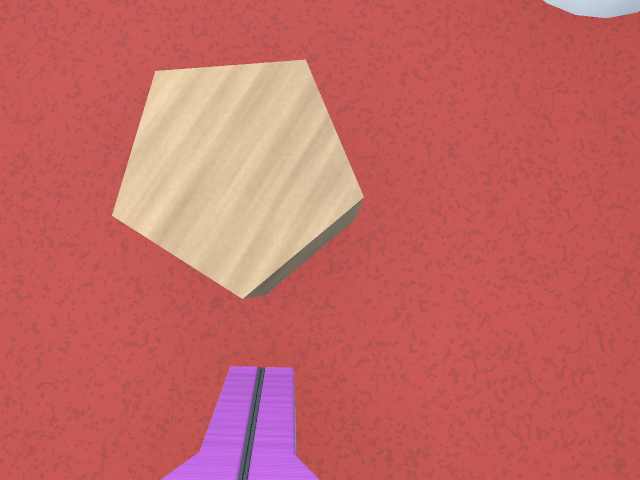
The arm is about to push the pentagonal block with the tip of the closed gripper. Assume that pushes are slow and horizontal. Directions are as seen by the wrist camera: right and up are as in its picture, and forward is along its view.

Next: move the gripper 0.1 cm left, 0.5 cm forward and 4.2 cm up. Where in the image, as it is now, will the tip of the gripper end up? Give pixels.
[261, 226]

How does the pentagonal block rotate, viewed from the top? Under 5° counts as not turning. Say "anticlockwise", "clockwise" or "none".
none
